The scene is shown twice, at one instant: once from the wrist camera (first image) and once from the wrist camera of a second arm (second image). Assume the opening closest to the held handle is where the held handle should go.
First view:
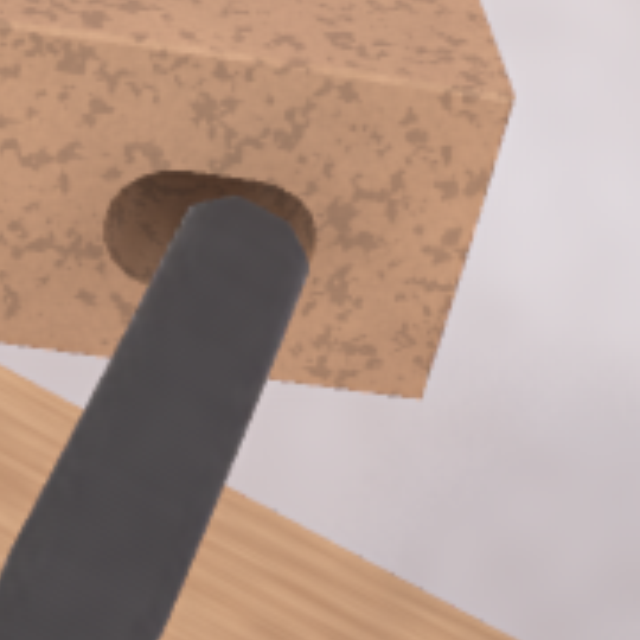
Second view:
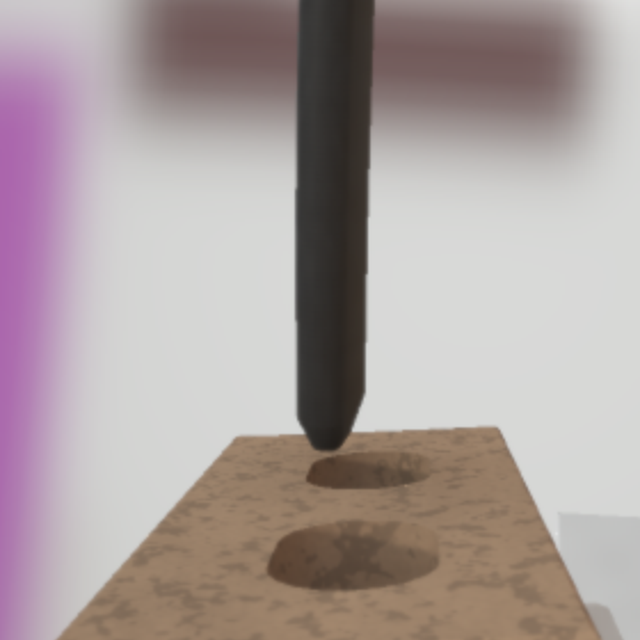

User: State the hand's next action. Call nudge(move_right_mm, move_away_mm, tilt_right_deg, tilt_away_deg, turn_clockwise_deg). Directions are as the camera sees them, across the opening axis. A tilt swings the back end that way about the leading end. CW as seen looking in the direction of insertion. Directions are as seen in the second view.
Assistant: nudge(3.9, -3.7, -3, 16, -14)

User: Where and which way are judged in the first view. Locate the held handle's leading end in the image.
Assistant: [257, 222]

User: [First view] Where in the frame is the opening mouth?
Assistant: [210, 236]

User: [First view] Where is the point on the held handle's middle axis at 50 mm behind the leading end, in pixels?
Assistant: [74, 617]

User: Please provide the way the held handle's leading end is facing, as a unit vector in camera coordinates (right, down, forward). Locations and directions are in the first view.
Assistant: [0.38, -0.57, 0.73]

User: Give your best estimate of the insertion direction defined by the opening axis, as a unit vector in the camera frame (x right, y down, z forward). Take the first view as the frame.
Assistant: [0.10, -0.57, 0.81]

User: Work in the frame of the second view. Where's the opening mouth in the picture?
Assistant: [369, 469]

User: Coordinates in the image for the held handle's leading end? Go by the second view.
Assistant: [332, 437]

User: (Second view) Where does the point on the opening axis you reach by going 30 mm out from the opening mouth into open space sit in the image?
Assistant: [356, 190]

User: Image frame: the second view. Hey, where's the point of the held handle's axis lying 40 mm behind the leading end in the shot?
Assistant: [335, 74]

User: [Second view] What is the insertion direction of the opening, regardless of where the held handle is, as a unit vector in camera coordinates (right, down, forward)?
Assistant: [0.04, 1.00, 0.01]

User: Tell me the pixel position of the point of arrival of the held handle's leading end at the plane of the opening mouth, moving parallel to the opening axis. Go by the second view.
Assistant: [333, 464]

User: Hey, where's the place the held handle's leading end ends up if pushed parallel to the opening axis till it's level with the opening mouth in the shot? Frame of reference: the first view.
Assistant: [255, 203]
